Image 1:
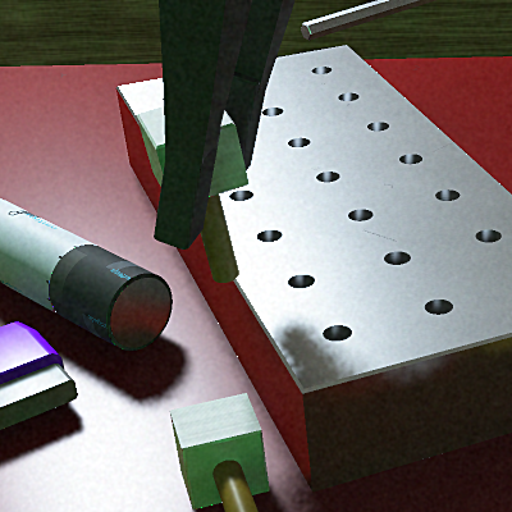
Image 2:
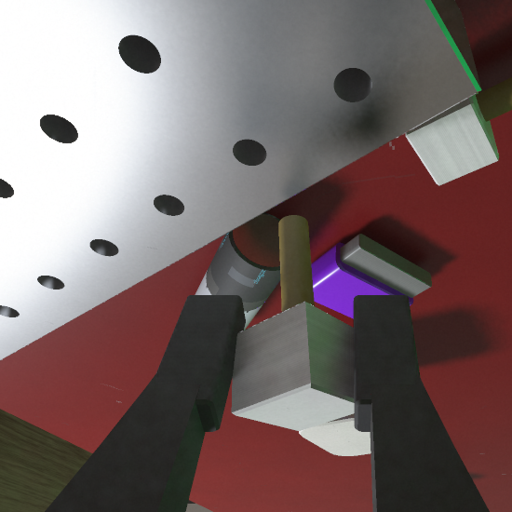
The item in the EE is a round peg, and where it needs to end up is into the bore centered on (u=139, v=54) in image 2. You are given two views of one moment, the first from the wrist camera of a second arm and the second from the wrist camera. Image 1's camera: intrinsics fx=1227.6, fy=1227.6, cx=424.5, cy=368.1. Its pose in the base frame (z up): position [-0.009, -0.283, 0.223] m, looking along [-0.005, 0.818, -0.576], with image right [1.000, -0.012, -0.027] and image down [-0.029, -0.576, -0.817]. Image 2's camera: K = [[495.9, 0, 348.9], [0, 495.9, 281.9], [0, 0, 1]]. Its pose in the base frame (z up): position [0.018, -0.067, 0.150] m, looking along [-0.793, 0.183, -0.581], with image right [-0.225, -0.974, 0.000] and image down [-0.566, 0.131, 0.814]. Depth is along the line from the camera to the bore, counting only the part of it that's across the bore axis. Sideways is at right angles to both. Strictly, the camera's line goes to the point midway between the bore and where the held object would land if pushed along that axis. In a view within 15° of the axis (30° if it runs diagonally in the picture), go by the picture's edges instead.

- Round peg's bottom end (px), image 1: x=226, y=274
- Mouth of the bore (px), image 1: x=397, y=258
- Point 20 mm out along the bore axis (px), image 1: x=393, y=183
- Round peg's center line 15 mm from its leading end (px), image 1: x=211, y=220
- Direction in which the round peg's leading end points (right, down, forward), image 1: [0.11, 0.76, 0.64]
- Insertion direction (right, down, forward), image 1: [0.03, 0.82, 0.58]
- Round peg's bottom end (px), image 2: x=293, y=224
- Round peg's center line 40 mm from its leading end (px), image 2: x=304, y=407
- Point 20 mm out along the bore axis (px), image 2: x=104, y=134
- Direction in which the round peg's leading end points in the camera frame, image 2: [-0.10, -0.84, 0.53]
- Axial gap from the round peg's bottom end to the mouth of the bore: 4.5 mm
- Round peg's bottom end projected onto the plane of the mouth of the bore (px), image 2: x=294, y=209
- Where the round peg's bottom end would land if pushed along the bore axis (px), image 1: x=228, y=291
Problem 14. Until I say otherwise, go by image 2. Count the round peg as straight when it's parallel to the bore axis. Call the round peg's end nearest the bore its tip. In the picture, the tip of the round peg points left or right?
left
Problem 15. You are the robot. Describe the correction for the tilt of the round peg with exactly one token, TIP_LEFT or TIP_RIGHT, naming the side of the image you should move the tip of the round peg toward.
TIP_RIGHT
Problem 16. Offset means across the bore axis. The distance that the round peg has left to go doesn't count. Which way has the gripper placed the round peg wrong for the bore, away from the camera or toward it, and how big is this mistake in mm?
Away from the camera, 25.6 mm.
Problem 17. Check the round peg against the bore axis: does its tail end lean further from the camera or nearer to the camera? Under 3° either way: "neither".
neither
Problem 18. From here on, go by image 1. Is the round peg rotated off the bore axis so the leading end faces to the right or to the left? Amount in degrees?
Right, 5°
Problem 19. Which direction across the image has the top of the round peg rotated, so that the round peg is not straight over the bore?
Left
